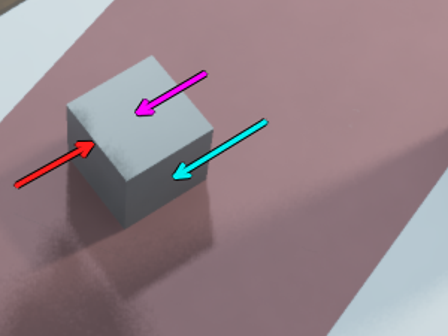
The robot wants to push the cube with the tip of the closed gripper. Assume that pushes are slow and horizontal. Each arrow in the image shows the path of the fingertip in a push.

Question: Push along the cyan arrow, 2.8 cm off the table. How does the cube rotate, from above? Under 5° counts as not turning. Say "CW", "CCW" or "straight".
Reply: CW
